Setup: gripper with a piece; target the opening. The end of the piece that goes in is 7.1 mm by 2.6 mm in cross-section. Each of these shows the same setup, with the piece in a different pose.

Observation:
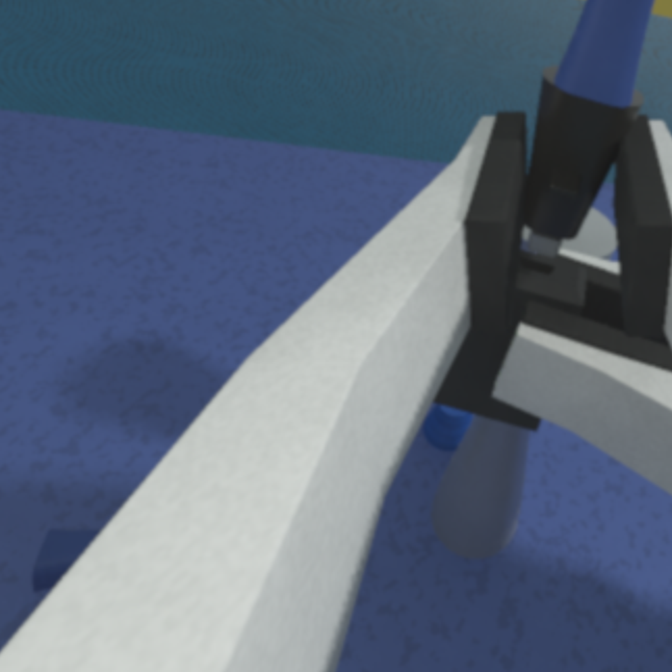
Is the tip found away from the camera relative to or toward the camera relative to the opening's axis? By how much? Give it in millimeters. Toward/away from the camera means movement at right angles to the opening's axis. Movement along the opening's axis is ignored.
0.0 mm
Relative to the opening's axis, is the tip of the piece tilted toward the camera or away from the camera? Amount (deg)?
toward, 0.1 deg
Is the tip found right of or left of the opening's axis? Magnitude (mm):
right, 0.1 mm
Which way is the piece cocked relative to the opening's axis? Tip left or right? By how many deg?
0.0 deg
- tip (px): [542, 250]

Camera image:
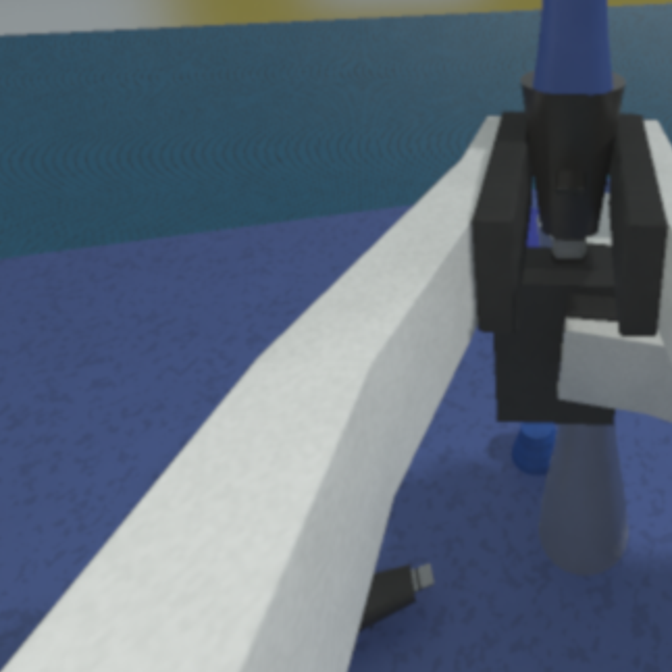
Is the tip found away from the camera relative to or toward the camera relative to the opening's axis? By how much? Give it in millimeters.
0.0 mm
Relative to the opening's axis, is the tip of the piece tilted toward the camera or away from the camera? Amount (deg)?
0.0 deg
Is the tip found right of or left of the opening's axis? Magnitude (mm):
0.0 mm
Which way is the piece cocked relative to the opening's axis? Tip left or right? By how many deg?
0.0 deg
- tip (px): [569, 254]

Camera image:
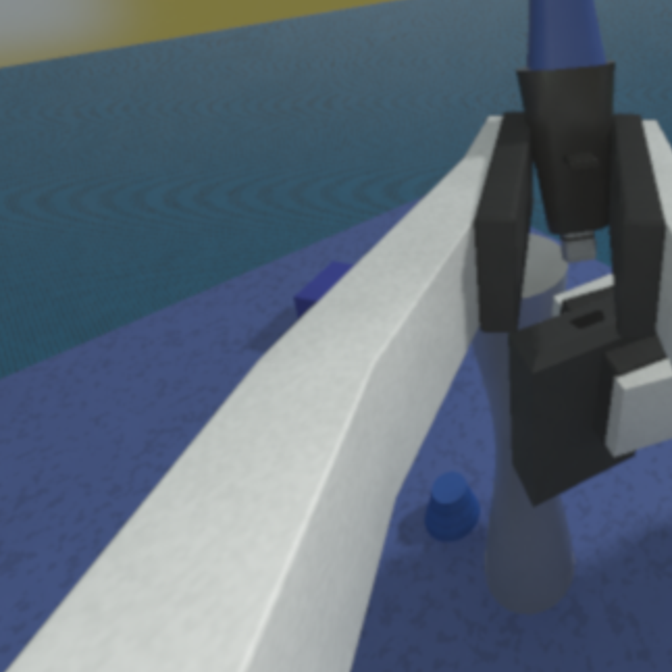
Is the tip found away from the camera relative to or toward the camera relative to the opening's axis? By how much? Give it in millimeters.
away, 0.4 mm
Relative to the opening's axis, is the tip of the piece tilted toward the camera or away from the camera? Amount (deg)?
toward, 14.7 deg
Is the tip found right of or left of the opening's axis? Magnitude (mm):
left, 2.1 mm
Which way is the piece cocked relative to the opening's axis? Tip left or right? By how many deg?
right, 6.1 deg
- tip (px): [580, 259]
